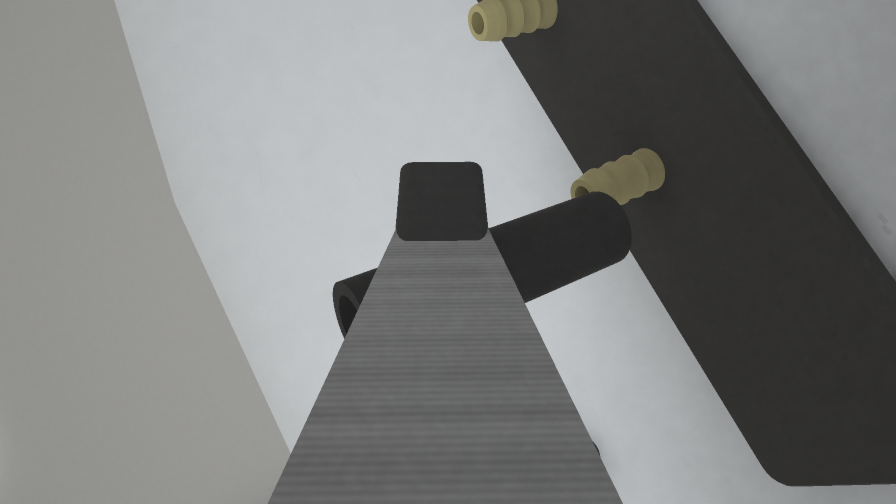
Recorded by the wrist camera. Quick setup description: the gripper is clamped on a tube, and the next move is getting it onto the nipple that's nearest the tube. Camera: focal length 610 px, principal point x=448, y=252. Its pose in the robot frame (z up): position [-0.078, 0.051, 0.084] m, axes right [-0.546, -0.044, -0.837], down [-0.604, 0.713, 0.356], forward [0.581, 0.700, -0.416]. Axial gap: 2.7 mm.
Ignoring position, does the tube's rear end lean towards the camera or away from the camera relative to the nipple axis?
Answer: Towards
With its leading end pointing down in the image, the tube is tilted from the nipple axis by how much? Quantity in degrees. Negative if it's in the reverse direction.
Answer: 2.7
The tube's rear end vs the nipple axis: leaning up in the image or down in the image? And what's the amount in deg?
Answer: Up, 2.7 deg
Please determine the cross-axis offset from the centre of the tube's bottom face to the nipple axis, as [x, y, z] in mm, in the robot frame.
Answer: [7.7, 0.4, 0.0]
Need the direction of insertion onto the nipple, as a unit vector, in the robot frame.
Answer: [0.00, 0.00, -1.00]
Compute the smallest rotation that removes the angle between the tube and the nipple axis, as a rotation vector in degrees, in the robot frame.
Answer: [-4, 0, 0]
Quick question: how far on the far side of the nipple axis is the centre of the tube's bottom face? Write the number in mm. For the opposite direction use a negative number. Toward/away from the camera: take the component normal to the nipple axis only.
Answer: -5.0
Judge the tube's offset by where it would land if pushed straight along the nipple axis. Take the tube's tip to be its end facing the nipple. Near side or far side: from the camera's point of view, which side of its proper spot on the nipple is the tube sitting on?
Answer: Near side
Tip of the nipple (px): x=583, y=197
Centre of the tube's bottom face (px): x=603, y=227
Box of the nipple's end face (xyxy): [570, 179, 596, 214]
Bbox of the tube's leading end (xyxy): [577, 191, 633, 263]
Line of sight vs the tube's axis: 48.3 deg
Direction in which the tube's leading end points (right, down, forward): [0.83, -0.30, 0.46]
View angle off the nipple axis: 52.0 deg
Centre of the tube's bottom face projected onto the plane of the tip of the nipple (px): x=615, y=221
